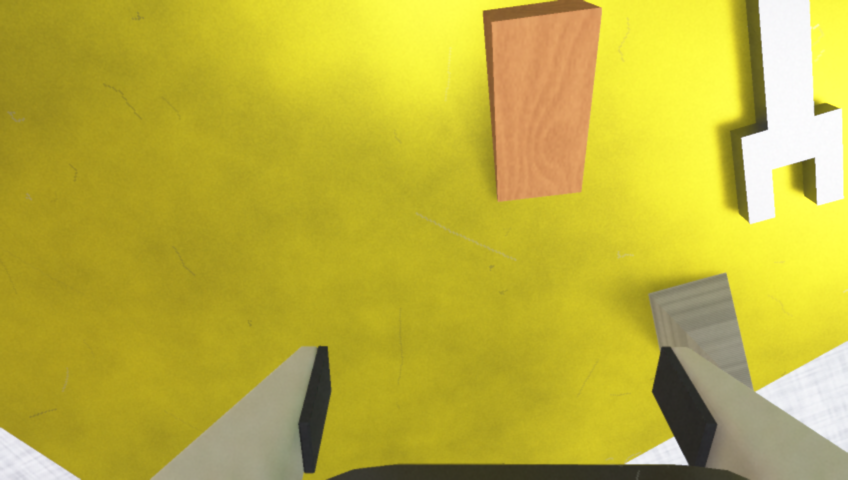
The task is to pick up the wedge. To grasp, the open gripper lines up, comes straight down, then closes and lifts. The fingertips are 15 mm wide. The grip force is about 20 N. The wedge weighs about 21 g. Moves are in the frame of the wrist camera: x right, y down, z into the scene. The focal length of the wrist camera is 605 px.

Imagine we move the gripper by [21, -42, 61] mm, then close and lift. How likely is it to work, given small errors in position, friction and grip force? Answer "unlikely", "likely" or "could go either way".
unlikely
